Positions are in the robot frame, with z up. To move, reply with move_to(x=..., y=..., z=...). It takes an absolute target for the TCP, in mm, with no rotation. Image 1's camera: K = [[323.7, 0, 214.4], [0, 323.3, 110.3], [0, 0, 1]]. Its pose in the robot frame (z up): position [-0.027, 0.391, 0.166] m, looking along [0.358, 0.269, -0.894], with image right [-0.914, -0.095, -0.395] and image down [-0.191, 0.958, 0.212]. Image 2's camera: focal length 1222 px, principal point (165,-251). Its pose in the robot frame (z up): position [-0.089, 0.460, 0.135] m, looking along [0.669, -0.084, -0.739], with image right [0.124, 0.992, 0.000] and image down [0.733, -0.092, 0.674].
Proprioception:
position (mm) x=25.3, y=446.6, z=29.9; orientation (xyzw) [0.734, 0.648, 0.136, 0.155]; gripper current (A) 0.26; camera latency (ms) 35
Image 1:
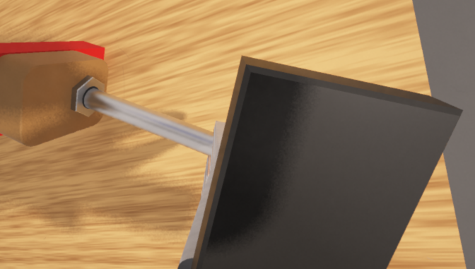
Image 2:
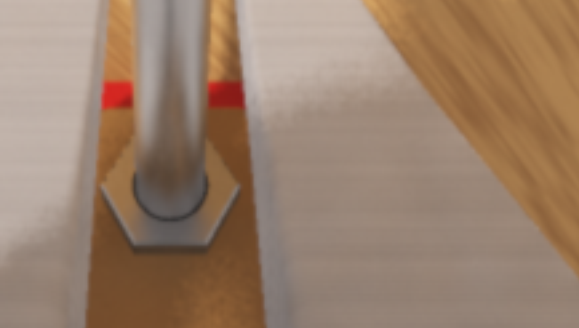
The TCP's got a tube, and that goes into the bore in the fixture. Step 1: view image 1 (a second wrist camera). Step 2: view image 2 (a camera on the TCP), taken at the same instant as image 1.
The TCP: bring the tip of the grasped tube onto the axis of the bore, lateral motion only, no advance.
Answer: move_to(x=25.3, y=446.7, z=29.1)
